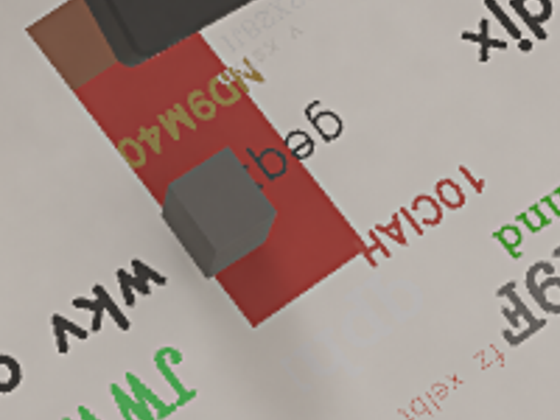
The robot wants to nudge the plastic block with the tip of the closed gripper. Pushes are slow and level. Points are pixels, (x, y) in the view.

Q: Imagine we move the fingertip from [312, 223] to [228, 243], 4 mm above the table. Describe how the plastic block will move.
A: It slides, and turns clockwise by about 40° (seen from above).
